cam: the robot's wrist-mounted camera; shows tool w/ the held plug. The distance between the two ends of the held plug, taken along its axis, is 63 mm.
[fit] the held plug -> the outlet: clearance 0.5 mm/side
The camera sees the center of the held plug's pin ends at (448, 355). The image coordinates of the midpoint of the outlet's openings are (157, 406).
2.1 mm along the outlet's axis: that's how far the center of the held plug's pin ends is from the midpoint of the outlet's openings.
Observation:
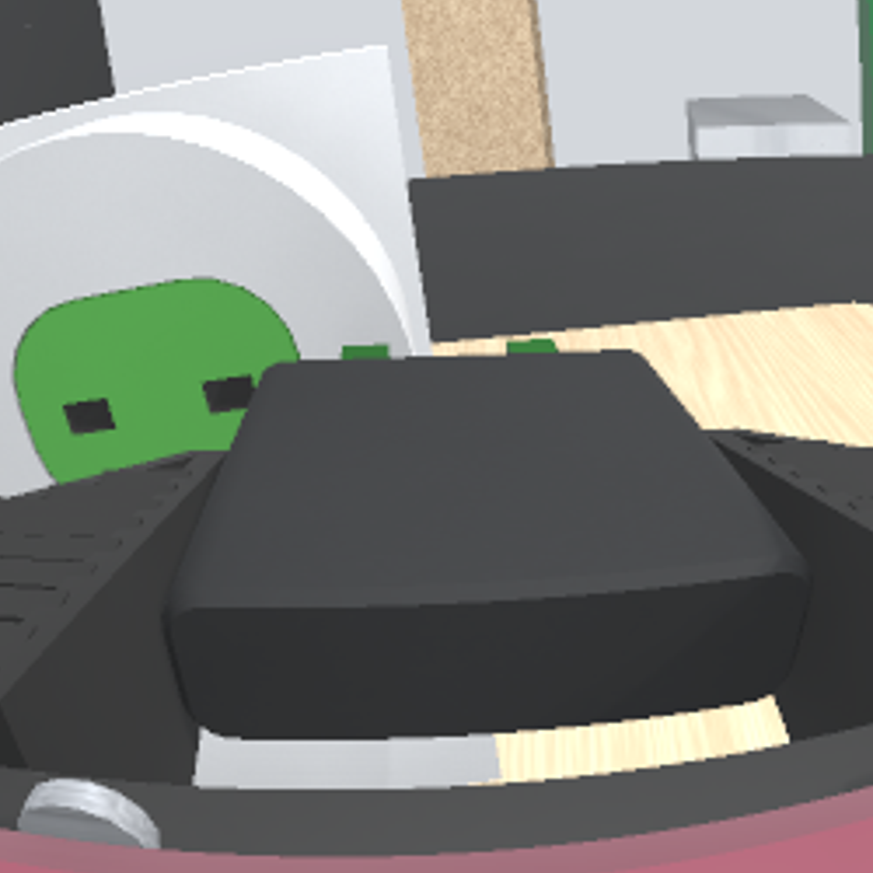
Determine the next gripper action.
Swing the held plug's tail end 3 deg to the right and 2 deg away from the viewer, pivoting on its tip. Roll it 7 deg anticlockwise, as seen from its tail end. Move the held plug 39 mm to the left and 16 mm away from the viewer. Then slide it straight in.

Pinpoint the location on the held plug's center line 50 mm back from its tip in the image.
(482, 566)

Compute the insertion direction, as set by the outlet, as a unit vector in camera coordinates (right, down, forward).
[-0.12, -0.35, 0.93]

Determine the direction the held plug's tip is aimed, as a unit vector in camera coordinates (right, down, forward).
[-0.08, -0.31, 0.95]

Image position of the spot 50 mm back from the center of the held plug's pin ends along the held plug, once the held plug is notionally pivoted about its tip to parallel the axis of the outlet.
(512, 588)

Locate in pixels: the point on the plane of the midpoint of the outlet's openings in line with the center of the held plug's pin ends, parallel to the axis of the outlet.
(446, 349)

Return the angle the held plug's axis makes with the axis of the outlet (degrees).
4 deg
